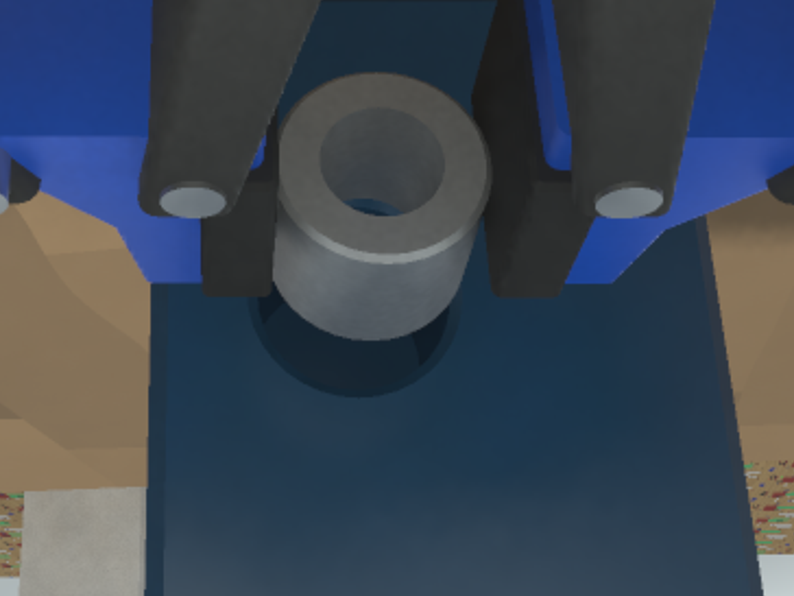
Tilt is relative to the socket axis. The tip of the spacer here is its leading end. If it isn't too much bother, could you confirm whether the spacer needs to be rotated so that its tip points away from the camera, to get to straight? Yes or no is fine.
Yes
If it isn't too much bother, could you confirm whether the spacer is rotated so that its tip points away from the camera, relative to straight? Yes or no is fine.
No
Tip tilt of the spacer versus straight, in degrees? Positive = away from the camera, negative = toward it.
-5°
